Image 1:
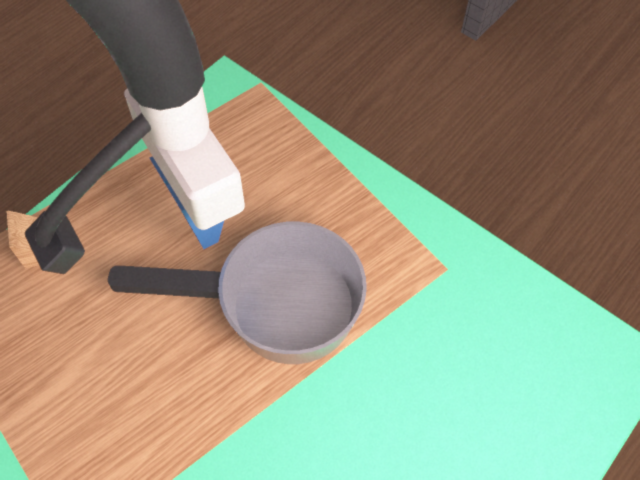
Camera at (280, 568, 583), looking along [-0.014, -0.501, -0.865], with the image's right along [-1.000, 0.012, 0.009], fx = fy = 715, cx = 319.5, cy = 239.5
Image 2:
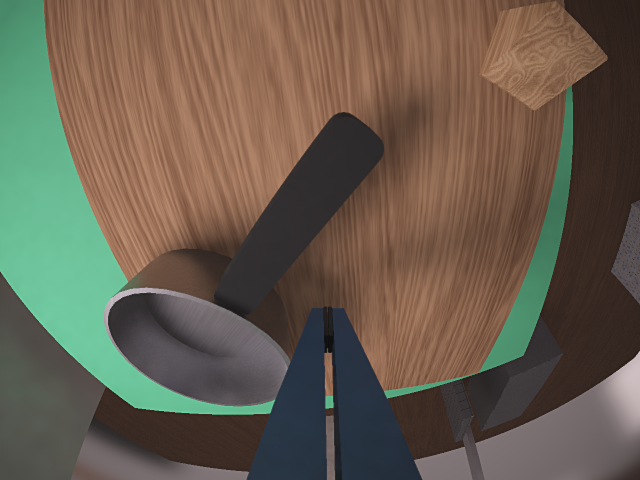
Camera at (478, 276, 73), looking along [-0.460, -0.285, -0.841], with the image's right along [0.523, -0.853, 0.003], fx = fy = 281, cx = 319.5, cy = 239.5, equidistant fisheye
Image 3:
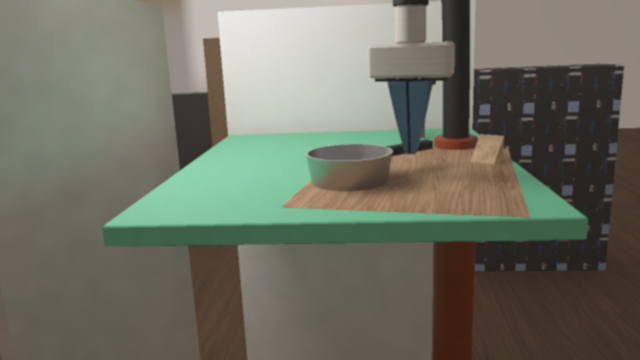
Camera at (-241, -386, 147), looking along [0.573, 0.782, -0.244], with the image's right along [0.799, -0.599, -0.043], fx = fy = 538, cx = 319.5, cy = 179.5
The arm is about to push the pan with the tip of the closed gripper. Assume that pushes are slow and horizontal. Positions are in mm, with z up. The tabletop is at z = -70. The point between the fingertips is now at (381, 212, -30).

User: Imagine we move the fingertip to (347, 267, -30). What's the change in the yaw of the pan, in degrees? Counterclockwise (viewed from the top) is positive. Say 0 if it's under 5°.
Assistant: 19

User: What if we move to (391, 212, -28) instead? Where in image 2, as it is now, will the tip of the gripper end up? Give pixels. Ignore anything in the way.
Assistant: (337, 308)

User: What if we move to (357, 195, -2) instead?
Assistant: (331, 388)

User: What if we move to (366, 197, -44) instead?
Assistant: (334, 322)

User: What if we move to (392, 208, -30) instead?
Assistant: (344, 306)
